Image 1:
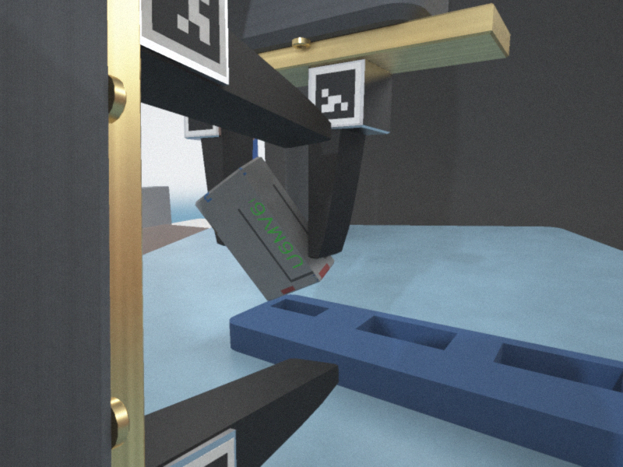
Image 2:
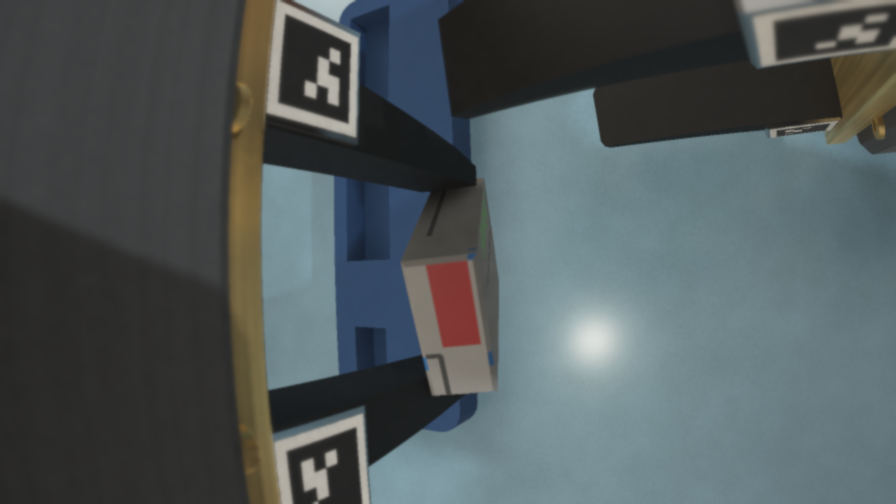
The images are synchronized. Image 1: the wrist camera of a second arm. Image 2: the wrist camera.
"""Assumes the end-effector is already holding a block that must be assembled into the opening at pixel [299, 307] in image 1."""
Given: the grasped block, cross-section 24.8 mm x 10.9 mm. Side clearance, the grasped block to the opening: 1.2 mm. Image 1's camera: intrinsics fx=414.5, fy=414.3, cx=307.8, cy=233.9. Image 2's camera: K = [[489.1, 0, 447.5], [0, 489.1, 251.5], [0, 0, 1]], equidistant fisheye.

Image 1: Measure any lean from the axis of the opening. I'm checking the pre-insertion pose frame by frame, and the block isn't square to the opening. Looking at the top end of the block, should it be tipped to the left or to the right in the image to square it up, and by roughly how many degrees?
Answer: To the right, about 33.7°
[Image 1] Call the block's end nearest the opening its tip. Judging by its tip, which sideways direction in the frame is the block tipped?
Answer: Right
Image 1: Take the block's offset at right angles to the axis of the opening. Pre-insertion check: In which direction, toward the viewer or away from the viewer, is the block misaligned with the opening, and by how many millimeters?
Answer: Toward the viewer, 67.8 mm
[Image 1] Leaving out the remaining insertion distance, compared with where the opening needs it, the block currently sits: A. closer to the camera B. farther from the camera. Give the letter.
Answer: A
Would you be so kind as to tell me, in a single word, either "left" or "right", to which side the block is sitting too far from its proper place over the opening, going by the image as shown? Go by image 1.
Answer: right
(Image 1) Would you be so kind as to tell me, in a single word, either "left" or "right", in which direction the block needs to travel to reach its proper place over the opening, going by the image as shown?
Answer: left
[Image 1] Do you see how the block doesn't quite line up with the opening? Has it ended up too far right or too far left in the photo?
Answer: It's ended up too far right.
